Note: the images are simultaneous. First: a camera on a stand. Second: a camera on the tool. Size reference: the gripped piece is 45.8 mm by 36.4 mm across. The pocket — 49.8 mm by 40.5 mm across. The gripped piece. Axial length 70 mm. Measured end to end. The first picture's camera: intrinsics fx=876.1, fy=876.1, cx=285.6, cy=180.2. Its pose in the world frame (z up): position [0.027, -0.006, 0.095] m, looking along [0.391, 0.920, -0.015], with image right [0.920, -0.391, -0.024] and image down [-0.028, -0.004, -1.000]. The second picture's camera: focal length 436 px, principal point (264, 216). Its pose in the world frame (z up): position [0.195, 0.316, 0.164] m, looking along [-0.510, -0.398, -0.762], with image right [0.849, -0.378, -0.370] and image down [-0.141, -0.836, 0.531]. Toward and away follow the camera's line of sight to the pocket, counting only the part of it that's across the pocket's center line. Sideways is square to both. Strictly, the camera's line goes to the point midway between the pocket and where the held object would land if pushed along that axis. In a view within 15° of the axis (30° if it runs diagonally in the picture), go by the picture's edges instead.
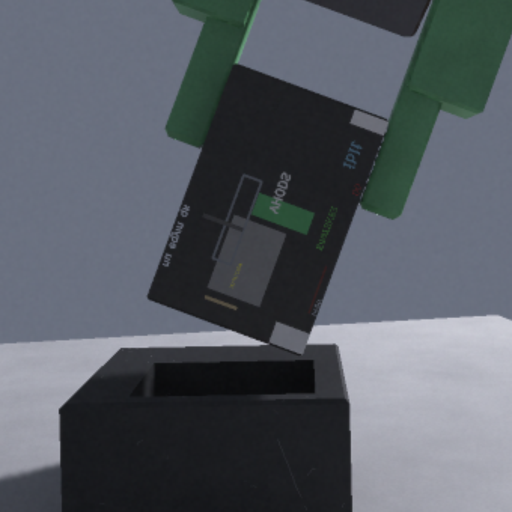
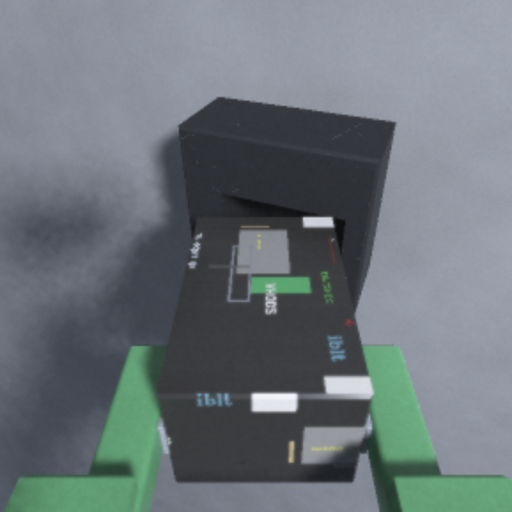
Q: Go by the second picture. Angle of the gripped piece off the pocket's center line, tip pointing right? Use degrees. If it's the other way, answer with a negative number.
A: -19
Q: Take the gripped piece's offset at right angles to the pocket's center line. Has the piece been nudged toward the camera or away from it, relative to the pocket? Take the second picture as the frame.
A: Toward it
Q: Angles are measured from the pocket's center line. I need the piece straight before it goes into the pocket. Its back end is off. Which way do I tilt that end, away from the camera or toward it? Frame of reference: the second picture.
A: Away from the camera.
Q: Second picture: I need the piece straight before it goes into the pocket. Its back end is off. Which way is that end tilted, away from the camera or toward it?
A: Toward the camera.
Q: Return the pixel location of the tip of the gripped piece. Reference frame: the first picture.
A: (228, 318)
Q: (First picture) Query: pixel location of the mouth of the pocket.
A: (228, 377)
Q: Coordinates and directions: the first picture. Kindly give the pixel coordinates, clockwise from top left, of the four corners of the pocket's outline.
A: (154, 363), (313, 359), (315, 393), (128, 397)
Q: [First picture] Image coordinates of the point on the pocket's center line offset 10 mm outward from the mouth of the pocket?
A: (227, 342)
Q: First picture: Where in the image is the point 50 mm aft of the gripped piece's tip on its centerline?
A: (287, 160)
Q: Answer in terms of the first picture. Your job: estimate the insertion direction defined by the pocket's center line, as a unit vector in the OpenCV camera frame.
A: [0.02, 1.00, 0.01]
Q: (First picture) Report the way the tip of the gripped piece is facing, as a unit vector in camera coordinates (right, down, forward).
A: [-0.35, 0.94, -0.01]
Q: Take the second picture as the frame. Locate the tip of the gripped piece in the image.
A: (264, 257)
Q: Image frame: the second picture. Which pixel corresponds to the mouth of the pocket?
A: (279, 248)
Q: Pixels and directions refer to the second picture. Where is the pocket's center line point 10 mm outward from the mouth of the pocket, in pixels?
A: (270, 263)
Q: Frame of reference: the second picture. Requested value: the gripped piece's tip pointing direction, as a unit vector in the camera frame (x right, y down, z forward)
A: [0.00, -0.54, 0.84]
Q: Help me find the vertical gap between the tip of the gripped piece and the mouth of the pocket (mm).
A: 16 mm
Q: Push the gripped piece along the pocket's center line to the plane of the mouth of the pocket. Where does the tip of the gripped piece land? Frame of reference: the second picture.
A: (279, 233)
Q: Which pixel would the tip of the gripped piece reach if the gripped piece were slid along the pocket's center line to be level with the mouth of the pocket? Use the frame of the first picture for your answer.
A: (229, 371)
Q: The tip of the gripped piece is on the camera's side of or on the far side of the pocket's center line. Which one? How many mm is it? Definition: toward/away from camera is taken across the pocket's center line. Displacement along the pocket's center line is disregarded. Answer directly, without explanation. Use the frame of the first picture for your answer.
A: Far side, 7 mm
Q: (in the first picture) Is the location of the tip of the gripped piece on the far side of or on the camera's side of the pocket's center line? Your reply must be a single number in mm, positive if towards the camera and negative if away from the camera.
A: -7
